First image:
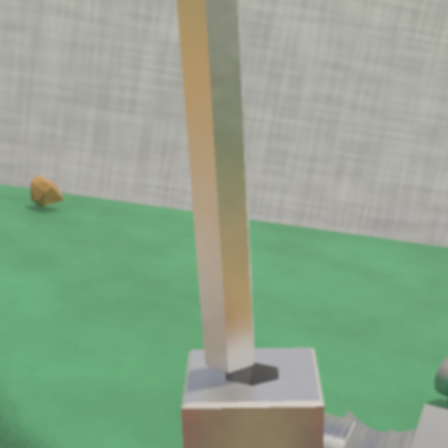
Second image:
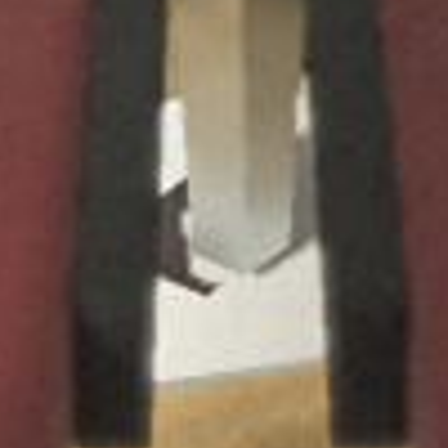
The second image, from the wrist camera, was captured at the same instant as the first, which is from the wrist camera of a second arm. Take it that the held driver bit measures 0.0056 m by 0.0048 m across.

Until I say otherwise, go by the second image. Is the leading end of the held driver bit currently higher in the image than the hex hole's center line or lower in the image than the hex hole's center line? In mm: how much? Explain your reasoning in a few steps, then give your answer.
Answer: Tip at (238, 223), hex hole at (197, 235)
Gap along the axis ≈ 1.7 mm
Pushed straight in, it lands at (238, 224)
Its miss has a component of 11.1 px up in the image
Scale that way ≈ 19.9 px/mm
Offset = 11.1 / 19.9 = 0.6 mm
Answer: 0.6 mm higher

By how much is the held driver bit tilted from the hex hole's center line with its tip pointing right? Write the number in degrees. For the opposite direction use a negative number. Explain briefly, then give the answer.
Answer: Tip at (238, 223)
30 mm back along its center line: (237, 75)
If it were straight, that would be at (241, 219)
The difference has a component of 3.7 px left
At about 24.2 px/mm, that's 3.7 / 24.2 = 0.2 mm
Its back end leans asin(0.2 / 30) = 0° that way
Answer: 0

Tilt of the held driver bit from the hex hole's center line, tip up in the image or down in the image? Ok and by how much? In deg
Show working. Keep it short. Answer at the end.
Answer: Tip at (238, 223)
30 mm back along its center line: (237, 75)
If it were straight, that would be at (241, 219)
The difference has a component of 144.9 px up in the image
At about 24.61 px/mm, that's 144.9 / 24.61 = 5.9 mm
Its back end leans asin(5.9 / 30) = 11° that way, so its tip points down in the image
Answer: 11° down

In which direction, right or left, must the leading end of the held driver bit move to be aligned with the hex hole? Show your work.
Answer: Tip at (238, 223), hex hole at (197, 235)
Gap along the axis ≈ 1.7 mm
Pushed straight in, it lands at (238, 224)
Its miss has a component of 41.3 px right
Scale that way ≈ 19.45 px/mm
Offset = 41.3 / 19.45 = 2.1 mm
Answer: Left
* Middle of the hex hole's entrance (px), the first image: (252, 373)
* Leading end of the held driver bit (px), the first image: (230, 359)
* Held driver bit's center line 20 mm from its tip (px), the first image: (219, 174)
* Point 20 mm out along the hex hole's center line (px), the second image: (192, 234)
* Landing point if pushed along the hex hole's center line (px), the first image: (230, 374)

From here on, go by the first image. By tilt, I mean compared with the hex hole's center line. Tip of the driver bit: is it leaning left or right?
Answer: Right.

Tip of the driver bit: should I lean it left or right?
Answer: Left.
